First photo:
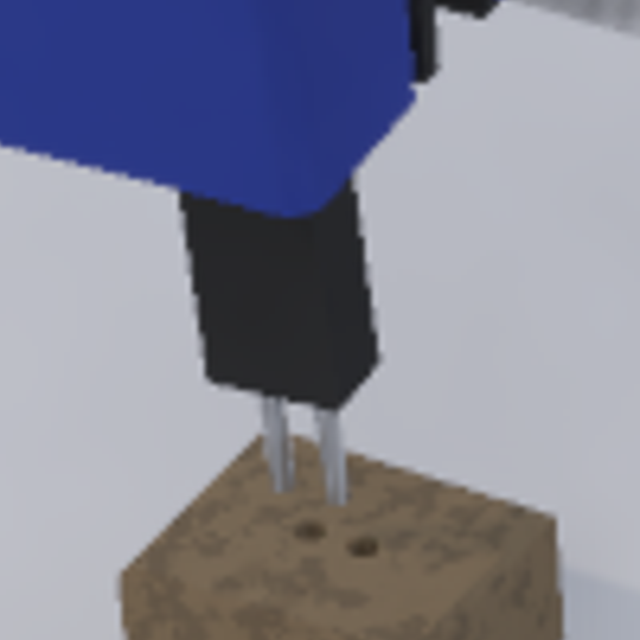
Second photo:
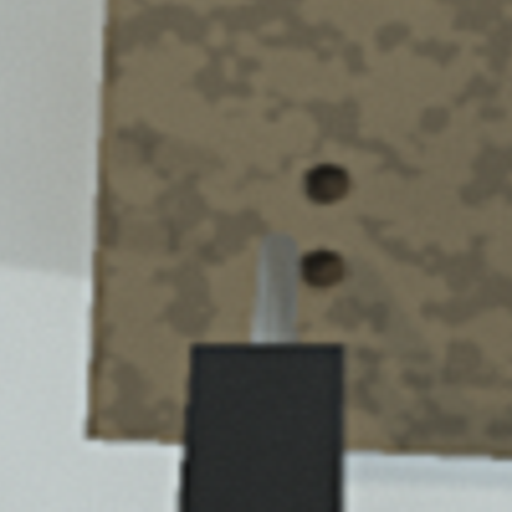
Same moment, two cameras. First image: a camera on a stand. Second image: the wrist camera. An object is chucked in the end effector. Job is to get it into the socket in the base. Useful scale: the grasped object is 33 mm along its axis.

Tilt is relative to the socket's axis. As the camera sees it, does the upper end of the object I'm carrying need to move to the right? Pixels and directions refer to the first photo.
Yes
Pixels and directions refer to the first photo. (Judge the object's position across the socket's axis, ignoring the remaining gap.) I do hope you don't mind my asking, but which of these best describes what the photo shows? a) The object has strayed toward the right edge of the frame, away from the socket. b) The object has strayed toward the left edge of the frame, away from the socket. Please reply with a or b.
b
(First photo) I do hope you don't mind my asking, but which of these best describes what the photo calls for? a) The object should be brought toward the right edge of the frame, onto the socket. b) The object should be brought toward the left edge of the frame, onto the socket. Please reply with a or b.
a
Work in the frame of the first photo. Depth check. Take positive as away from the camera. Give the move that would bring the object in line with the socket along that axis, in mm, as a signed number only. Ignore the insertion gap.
+0.7
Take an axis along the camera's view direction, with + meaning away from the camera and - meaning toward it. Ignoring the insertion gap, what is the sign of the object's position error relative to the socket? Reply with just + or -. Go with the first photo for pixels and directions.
-
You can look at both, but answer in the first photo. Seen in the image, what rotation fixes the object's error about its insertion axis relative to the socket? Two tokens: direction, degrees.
clockwise 4
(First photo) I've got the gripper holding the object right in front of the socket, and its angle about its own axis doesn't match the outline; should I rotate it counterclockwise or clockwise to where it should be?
Rotate it 4° clockwise.
